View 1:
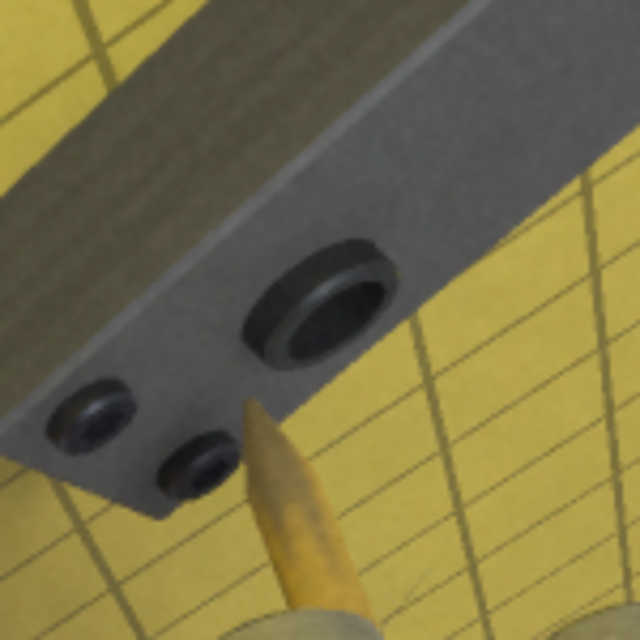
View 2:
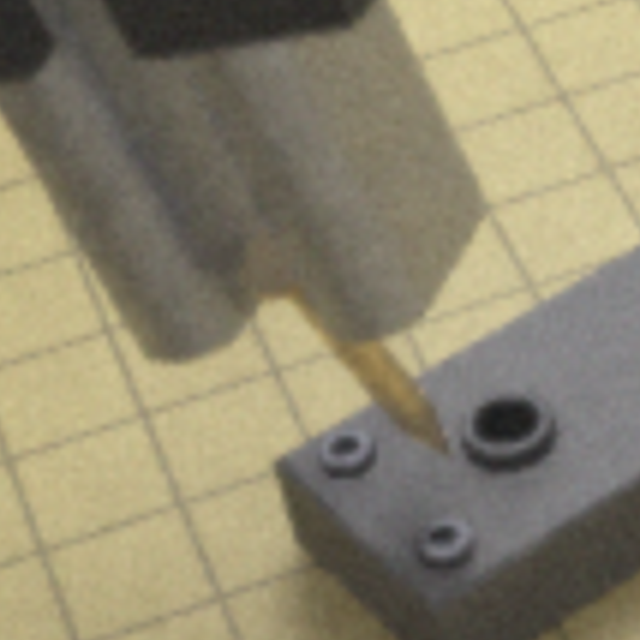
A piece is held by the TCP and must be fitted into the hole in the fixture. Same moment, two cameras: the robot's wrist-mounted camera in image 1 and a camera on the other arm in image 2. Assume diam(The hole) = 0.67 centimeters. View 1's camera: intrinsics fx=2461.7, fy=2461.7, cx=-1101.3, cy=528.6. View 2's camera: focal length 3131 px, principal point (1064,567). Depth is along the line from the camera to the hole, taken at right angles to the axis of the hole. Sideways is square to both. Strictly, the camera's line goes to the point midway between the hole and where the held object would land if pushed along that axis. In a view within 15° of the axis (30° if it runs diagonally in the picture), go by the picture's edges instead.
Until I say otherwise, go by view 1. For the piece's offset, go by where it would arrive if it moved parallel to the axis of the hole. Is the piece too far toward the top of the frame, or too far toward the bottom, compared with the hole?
Too far toward the bottom

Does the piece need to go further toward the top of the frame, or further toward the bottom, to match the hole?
Further toward the top

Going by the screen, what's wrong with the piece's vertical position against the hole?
It's low

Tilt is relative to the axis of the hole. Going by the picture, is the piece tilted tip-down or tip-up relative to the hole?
tip-up

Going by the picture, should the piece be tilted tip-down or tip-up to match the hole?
tip-down

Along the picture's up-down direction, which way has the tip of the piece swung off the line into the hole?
Upward

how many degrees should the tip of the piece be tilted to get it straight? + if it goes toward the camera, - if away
+9°

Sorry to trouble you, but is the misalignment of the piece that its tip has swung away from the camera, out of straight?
Yes

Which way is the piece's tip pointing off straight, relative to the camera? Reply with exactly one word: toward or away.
away
